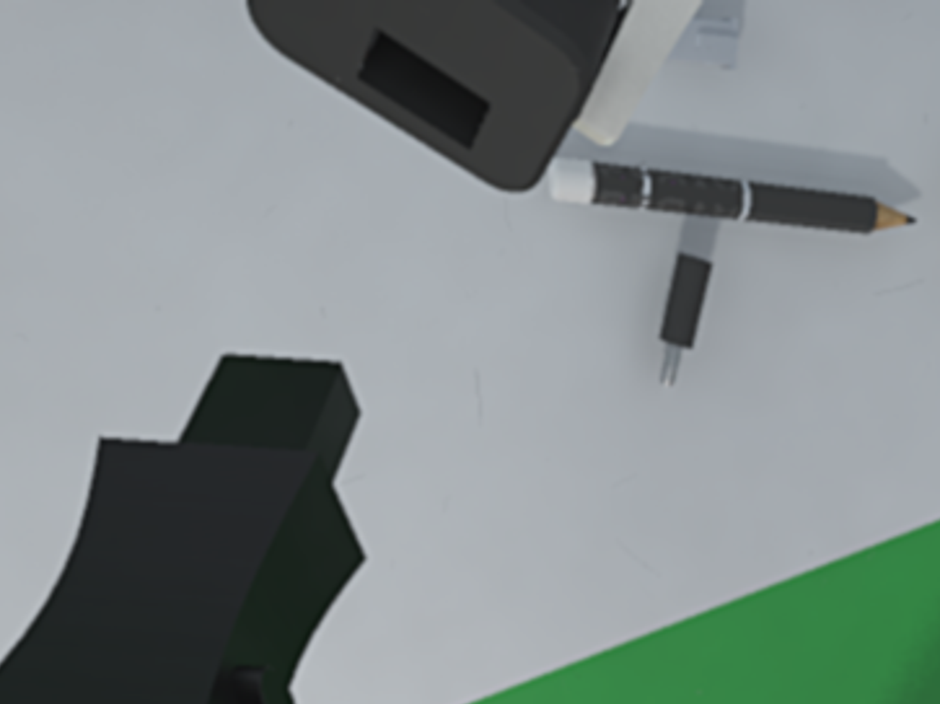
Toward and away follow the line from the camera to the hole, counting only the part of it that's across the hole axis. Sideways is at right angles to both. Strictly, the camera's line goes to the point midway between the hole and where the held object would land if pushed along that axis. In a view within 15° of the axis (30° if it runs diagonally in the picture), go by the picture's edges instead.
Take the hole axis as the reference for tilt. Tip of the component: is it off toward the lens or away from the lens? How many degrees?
Away from the lens, 7°

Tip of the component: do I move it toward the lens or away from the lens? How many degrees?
Toward the lens, 7°

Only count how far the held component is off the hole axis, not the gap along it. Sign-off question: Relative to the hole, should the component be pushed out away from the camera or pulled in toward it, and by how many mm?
In toward the camera, 6.0 mm

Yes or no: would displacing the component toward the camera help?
Yes

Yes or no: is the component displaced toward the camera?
No

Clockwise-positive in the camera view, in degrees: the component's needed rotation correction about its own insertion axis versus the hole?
34°
